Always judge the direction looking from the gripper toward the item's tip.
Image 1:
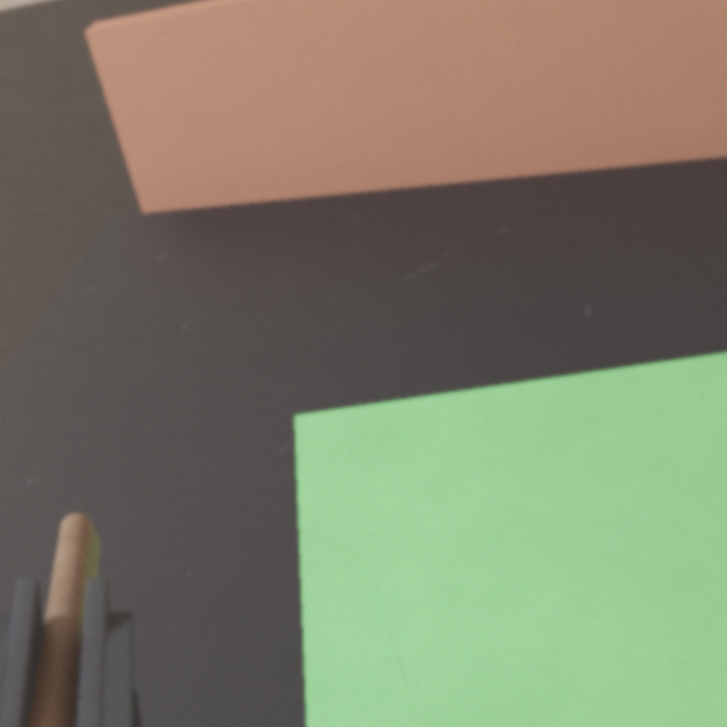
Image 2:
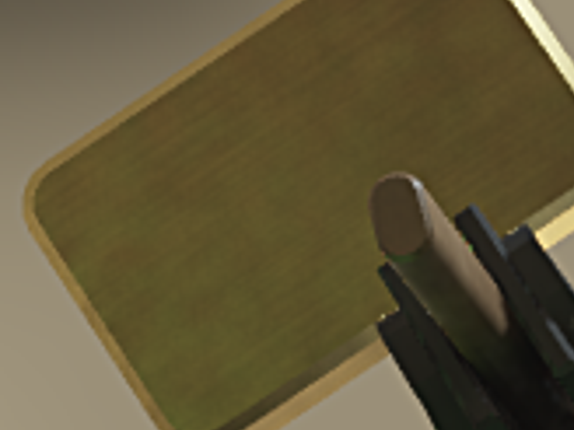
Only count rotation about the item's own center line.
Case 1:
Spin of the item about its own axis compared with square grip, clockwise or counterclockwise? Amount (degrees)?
17 degrees counterclockwise
